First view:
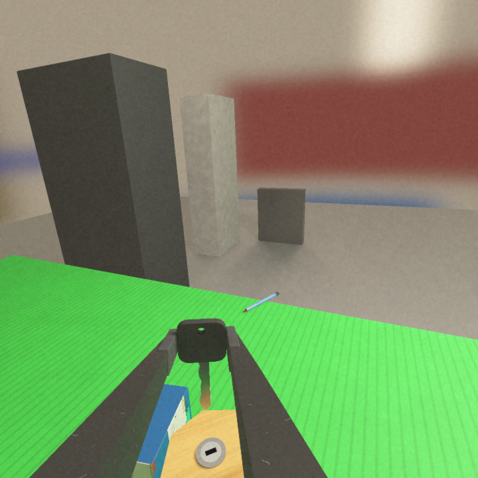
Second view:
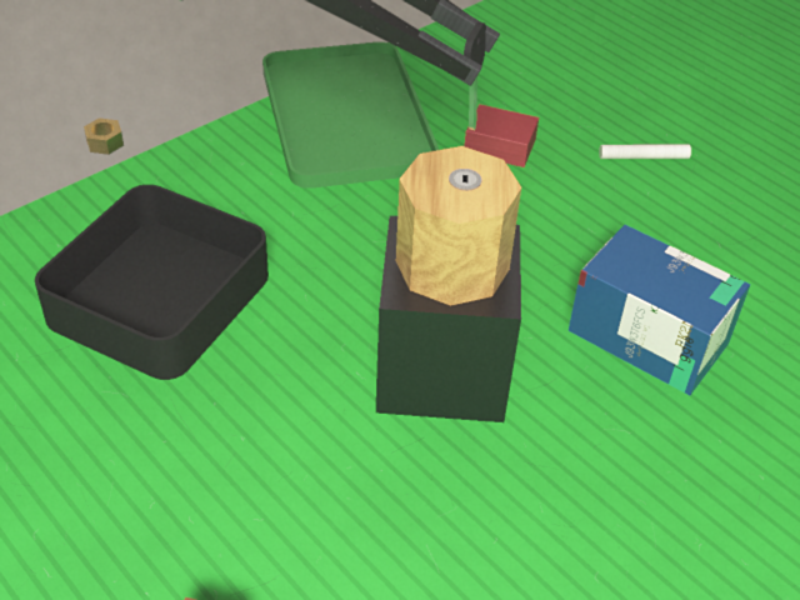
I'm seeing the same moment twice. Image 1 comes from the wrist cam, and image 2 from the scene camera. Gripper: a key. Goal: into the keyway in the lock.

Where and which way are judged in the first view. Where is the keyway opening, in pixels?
(210, 451)
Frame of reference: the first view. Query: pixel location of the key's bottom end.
(205, 407)
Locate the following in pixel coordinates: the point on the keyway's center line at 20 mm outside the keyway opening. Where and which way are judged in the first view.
(208, 426)
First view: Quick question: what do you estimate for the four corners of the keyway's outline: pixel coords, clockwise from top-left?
(204, 451), (215, 447), (217, 451), (206, 456)
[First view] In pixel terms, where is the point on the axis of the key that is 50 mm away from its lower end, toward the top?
(201, 334)
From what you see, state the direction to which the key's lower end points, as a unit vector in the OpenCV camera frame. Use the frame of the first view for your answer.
[0.00, 0.93, 0.37]
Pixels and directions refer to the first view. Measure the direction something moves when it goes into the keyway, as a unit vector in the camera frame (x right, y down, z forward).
[0.04, 0.94, 0.33]
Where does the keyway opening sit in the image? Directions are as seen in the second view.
(465, 178)
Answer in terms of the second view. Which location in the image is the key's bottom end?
(472, 128)
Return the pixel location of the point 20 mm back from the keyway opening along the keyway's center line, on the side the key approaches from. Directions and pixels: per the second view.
(468, 148)
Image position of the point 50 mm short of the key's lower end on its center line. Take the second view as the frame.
(474, 45)
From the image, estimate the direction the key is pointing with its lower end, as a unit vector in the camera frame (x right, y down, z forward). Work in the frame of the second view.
[0.03, 0.69, 0.72]
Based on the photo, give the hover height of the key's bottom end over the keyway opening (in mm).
32.6 mm
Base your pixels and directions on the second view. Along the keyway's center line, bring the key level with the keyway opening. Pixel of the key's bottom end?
(467, 178)
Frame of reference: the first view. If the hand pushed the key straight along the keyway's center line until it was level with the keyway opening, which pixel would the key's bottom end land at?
(209, 449)
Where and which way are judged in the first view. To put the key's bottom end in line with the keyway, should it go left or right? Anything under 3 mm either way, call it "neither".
neither
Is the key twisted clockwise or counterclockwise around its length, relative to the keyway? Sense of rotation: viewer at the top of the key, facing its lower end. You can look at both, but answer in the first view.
Clockwise
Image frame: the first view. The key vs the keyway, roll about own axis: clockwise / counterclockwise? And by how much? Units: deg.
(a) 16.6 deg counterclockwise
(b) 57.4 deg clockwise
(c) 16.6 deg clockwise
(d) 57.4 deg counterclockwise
c
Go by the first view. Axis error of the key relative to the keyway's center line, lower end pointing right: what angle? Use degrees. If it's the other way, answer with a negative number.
-2.0
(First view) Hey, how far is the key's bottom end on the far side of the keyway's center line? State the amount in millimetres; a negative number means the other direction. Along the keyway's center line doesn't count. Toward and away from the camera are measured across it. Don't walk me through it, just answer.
1.1
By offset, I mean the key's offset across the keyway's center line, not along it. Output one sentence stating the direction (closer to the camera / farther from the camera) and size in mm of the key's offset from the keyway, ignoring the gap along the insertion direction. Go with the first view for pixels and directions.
The key is 1.1 mm farther from the camera.
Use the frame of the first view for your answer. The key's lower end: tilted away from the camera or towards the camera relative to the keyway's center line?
Away
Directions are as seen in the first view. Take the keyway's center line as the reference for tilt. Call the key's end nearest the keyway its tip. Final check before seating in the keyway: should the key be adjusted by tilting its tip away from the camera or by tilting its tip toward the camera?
It should be adjusted by tilting its tip 3.3° toward the camera.
